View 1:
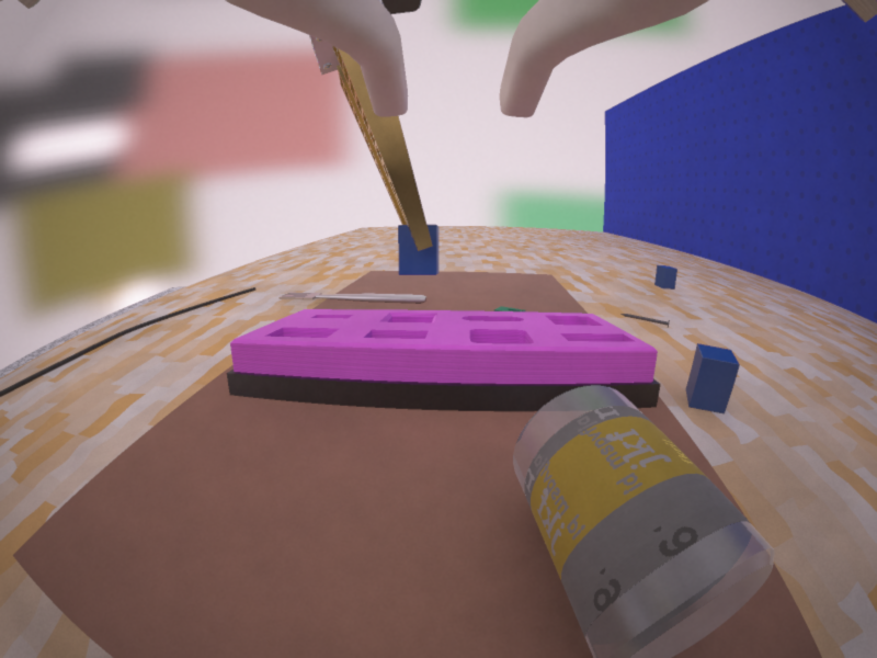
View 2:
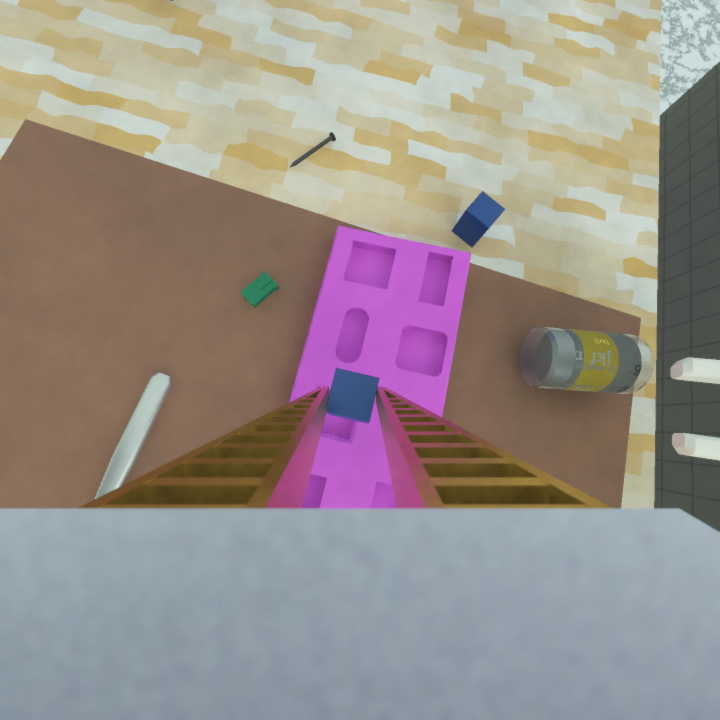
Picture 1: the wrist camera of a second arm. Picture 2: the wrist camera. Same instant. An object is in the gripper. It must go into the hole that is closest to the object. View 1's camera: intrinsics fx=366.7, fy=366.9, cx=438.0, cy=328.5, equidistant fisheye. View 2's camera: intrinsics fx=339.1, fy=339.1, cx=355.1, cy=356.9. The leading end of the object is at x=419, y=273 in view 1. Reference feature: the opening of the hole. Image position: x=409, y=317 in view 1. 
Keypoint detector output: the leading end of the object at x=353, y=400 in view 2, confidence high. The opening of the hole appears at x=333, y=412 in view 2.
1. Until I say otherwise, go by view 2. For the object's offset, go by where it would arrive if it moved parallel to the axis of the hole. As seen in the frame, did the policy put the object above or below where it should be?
Above
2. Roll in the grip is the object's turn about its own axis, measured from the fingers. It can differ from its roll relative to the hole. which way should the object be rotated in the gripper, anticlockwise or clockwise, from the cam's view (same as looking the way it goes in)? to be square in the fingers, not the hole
anticlockwise
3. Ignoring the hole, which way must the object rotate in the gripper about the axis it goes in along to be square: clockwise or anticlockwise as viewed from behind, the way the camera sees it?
anticlockwise
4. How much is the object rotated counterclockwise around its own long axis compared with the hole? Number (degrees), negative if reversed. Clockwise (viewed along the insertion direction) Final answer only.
0
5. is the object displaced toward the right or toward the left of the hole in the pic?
toward the right
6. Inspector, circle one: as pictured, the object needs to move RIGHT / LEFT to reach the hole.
Left
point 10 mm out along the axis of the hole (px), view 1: x=409, y=299
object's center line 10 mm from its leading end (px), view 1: x=419, y=255
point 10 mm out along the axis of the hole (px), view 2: x=331, y=411
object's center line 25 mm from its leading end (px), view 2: x=352, y=394
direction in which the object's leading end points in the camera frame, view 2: [0.01, 0.22, 0.98]
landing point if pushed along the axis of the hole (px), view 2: x=354, y=404
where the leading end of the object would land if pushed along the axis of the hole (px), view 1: x=420, y=321
